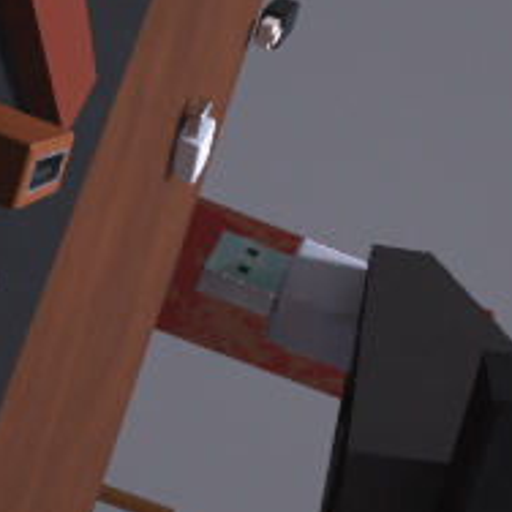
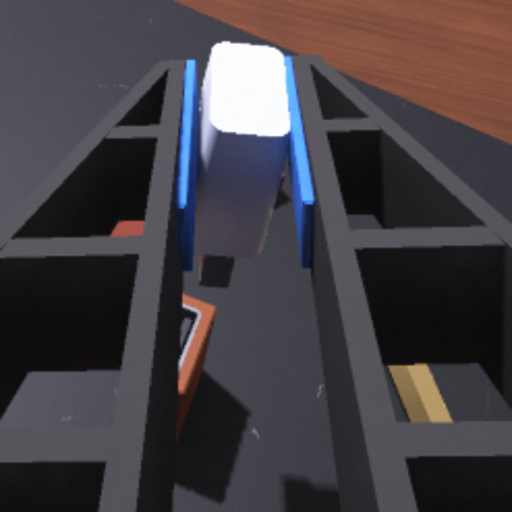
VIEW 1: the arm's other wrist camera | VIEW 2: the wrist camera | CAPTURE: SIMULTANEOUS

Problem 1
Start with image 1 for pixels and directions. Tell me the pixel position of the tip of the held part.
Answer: (209, 258)
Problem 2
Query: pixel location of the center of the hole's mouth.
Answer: (46, 170)
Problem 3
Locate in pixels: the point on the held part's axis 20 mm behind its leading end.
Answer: (329, 305)
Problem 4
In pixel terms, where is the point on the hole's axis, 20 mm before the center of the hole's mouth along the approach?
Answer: (171, 218)
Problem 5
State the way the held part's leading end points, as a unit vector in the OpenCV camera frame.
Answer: [-0.93, -0.36, -0.07]
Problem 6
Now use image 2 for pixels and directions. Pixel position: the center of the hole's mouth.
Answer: (175, 337)
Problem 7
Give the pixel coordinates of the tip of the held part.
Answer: (214, 253)
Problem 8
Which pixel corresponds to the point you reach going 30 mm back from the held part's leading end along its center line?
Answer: (242, 117)
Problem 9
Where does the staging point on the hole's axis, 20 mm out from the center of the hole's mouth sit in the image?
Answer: (186, 273)
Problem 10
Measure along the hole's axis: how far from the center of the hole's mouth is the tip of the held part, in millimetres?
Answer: 28 mm
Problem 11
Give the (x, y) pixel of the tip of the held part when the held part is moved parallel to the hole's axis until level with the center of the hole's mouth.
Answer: (195, 344)
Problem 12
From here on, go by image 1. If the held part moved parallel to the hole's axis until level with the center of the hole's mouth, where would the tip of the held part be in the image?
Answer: (40, 193)
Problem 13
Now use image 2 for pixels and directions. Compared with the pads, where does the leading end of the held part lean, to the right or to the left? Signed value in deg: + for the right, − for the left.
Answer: -10
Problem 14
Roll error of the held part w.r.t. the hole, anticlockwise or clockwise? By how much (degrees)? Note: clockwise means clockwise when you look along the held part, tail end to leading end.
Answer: anticlockwise, 18°
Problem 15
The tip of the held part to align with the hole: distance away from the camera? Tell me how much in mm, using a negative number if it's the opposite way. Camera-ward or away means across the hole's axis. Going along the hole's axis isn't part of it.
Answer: 0
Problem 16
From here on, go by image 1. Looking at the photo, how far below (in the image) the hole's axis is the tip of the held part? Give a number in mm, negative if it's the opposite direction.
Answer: 4
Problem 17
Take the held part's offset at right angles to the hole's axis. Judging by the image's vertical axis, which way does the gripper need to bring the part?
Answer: Up
